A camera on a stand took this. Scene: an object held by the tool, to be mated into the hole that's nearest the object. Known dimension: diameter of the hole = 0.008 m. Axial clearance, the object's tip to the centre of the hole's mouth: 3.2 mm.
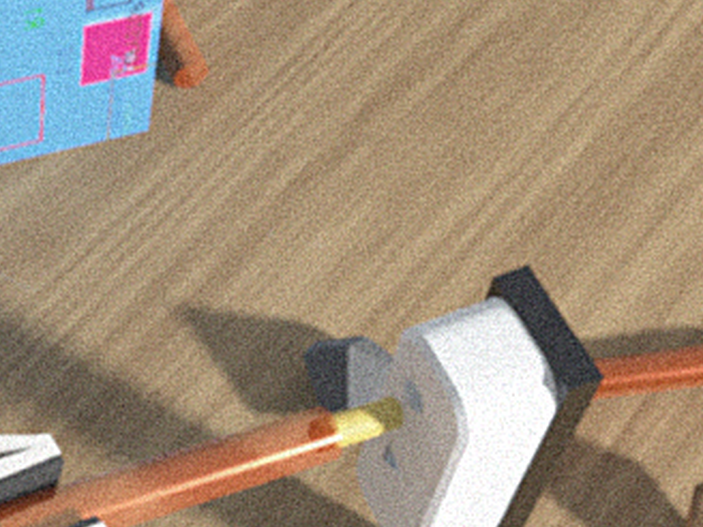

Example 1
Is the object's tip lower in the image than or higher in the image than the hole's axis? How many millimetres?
lower, 1.9 mm
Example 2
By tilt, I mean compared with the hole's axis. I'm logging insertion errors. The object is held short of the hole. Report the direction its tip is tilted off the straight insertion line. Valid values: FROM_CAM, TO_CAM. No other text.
FROM_CAM
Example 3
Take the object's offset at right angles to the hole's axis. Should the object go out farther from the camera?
No
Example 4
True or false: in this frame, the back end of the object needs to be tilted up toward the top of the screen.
False
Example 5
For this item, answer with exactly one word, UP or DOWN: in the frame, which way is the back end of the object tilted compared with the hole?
UP
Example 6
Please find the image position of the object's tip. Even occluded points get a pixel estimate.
(395, 411)
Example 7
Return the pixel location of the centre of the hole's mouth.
(413, 395)
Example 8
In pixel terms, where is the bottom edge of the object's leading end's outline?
(401, 427)
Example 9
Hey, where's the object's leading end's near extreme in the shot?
(403, 409)
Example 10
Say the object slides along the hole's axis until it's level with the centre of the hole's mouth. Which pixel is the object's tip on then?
(408, 407)
